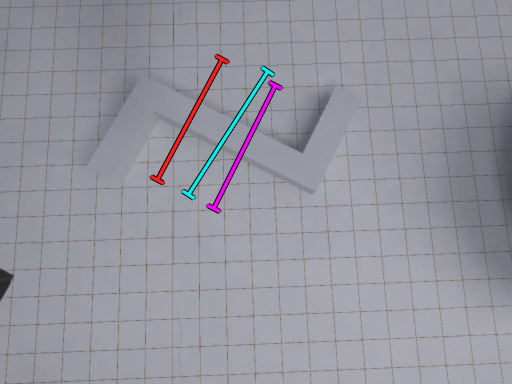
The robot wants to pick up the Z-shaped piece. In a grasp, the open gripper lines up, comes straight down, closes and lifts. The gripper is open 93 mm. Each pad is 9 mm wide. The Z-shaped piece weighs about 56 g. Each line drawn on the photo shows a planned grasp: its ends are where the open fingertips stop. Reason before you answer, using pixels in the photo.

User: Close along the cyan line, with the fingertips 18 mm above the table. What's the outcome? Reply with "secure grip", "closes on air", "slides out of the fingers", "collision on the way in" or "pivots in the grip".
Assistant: Open fingertips: (188, 194) and (267, 71)
Way in: clear.
Between the pads: nothing. They close 3 mm short of it.
Answer: closes on air
